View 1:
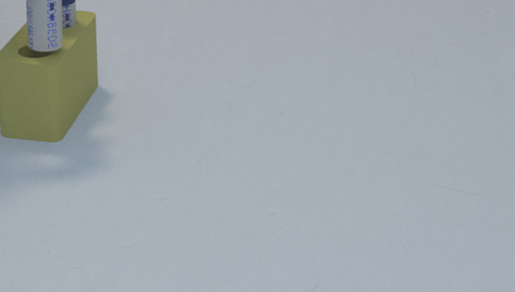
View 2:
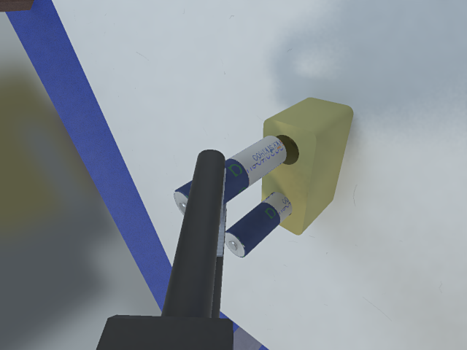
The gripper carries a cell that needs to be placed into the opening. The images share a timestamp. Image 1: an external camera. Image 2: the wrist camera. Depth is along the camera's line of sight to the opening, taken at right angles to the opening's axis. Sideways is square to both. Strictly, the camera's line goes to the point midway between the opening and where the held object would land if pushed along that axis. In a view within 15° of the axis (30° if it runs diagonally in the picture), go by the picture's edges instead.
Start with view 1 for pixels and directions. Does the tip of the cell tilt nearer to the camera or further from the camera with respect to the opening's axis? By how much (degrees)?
1° nearer
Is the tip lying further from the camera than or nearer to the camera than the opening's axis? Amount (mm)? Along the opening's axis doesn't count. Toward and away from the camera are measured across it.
1.6 mm nearer
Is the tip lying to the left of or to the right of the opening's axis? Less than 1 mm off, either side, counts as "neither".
Right
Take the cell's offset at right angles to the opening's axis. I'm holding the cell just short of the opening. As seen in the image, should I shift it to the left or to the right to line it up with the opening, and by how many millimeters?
To the left, 4.9 mm
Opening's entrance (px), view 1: [35, 51]
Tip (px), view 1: [44, 45]
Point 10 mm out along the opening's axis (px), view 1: [34, 33]
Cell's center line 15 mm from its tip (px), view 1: [44, 19]
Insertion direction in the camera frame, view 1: [-0.04, 0.88, 0.47]
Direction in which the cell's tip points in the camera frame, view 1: [-0.06, 0.89, 0.45]
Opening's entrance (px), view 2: [284, 150]
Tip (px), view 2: [274, 149]
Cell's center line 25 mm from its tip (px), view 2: [245, 168]
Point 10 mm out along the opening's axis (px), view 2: [274, 156]
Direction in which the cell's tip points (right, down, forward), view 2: [0.70, -0.46, 0.54]
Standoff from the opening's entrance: 3.6 mm
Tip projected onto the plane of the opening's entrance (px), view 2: [277, 147]
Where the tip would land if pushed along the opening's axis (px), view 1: [45, 51]
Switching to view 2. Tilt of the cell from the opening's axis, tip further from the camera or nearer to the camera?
Nearer
